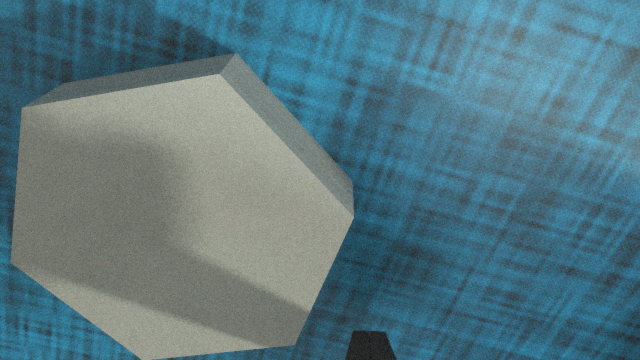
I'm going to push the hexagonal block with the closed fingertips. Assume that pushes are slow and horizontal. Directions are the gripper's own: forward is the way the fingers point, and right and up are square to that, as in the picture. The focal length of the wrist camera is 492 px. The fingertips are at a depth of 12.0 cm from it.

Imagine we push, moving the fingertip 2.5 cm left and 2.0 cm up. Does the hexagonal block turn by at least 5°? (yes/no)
no
